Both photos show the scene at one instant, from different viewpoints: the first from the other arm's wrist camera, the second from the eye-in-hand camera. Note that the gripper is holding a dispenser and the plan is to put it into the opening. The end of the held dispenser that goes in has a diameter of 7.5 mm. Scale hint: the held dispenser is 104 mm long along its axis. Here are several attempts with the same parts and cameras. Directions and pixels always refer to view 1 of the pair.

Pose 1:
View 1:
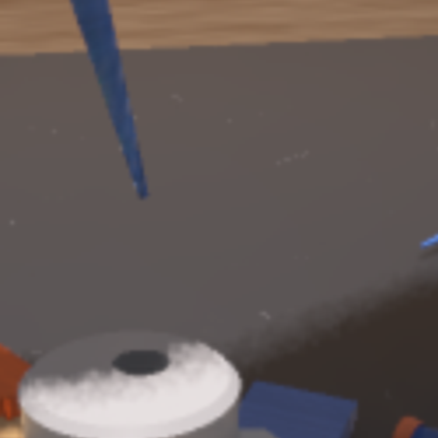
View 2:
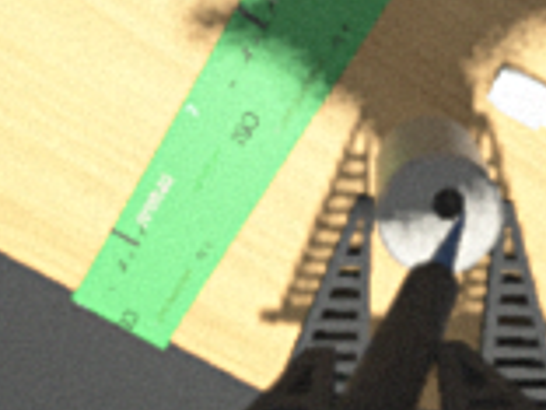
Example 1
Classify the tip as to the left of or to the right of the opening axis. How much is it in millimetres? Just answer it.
Right, 1.2 mm
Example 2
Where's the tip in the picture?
[143, 196]
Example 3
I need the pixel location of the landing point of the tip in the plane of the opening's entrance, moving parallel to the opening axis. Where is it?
[148, 346]

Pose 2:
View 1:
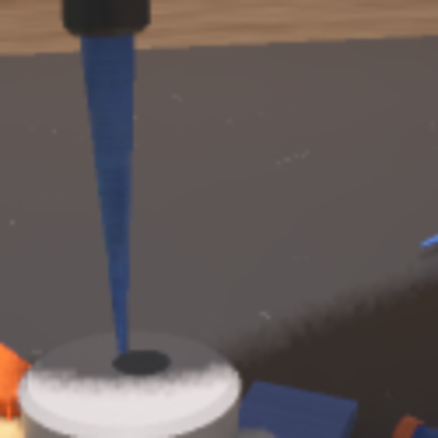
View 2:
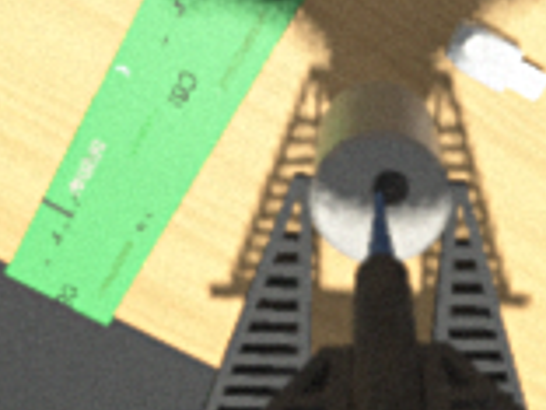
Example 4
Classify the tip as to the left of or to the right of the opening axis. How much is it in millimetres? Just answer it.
Left, 3.1 mm
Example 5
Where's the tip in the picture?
[122, 351]
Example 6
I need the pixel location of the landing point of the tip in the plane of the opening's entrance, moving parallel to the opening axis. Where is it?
[123, 365]

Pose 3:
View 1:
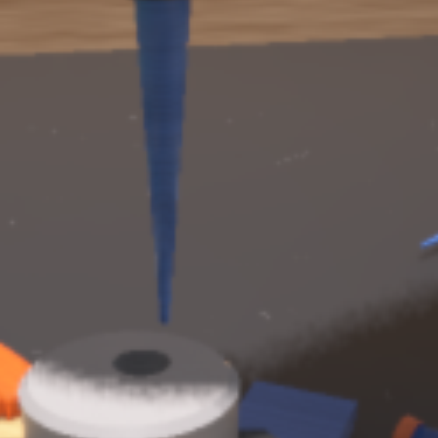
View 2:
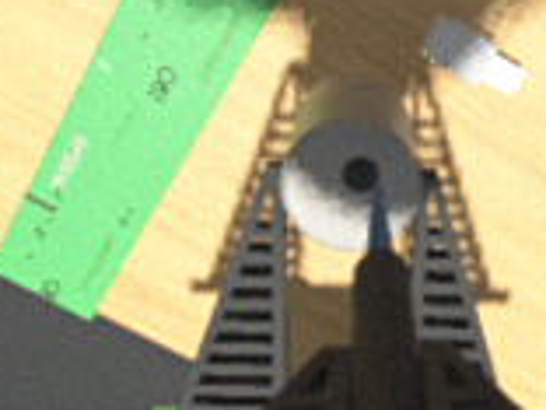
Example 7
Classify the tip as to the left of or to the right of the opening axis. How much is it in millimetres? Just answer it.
Right, 4.0 mm
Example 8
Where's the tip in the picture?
[164, 321]
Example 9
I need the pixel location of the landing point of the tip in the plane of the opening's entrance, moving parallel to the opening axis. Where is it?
[165, 360]
